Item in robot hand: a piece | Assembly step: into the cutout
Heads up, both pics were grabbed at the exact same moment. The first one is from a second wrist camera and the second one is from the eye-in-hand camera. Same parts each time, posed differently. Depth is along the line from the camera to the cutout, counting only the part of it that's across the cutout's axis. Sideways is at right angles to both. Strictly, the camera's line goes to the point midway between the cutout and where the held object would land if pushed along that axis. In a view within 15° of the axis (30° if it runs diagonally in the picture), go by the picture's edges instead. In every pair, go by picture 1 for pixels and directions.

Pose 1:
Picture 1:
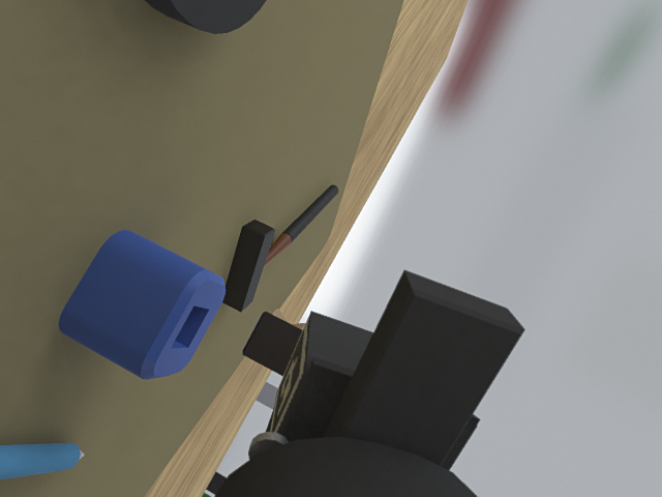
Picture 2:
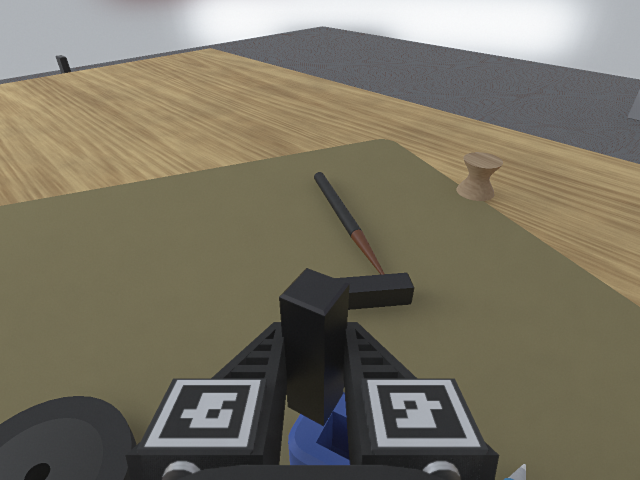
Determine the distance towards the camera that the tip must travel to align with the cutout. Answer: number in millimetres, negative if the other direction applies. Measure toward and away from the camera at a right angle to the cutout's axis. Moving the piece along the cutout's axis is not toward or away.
-4.1
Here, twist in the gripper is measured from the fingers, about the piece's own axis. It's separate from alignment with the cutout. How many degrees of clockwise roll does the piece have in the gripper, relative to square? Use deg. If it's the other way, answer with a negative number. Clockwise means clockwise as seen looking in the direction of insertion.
+30
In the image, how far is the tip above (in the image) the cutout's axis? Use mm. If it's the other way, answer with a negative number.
+6.4
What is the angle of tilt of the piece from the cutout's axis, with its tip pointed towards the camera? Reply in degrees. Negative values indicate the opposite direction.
0
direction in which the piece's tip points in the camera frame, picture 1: [-0.89, -0.43, 0.15]

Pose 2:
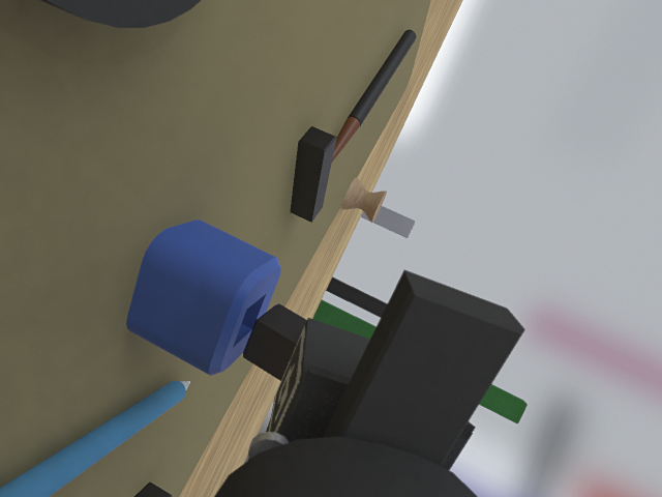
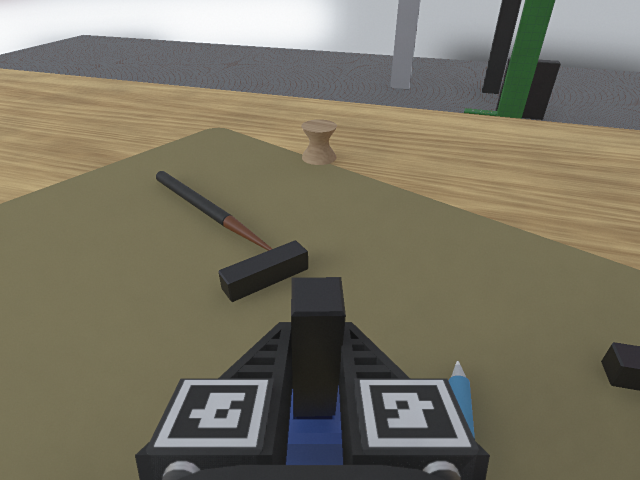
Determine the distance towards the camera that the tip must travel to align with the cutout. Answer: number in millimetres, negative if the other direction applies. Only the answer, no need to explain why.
-1.2
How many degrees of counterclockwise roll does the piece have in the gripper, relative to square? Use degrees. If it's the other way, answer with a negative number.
+3
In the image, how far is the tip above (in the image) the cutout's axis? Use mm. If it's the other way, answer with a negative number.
-0.7
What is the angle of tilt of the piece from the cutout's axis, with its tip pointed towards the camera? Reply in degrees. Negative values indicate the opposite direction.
-2
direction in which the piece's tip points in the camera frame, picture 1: [-0.86, -0.46, 0.20]
